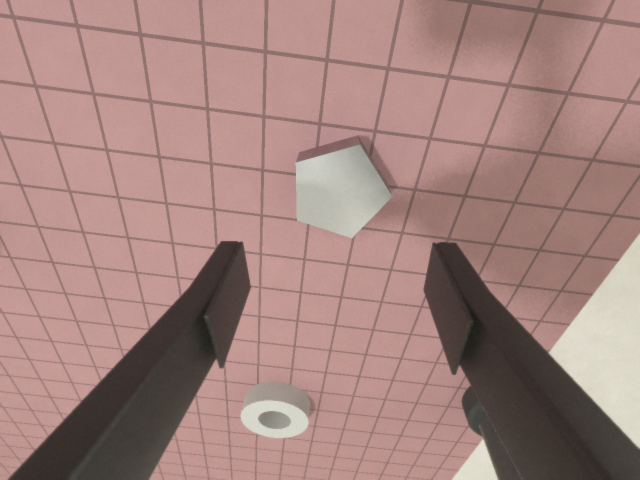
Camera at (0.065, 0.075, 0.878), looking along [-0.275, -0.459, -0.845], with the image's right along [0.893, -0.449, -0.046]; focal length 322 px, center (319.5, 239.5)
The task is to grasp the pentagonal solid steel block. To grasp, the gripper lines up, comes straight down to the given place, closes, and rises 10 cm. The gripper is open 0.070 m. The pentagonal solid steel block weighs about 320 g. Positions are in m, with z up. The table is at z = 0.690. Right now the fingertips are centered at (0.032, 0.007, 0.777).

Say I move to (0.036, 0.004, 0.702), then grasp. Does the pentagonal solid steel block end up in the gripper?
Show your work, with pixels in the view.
Open fingertips: (284, 190) and (404, 189)
Their height above the table: 0.012 m
Way in: clear.
The fingers overlap it by 0.007 m from their tips.
Width at the pads: 0.054 m
Once gripped, the pads press on it head-on.
Weight: about 320 g
Center of mass: (339, 188), 0.002 m horizontally from the middle of where it's gripped
The pads can hold that.
Answer: Yes.

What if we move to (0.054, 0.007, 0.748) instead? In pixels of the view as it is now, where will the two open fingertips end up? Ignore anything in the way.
(302, 210) and (460, 211)

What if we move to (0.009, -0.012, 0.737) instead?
(247, 260) and (377, 261)
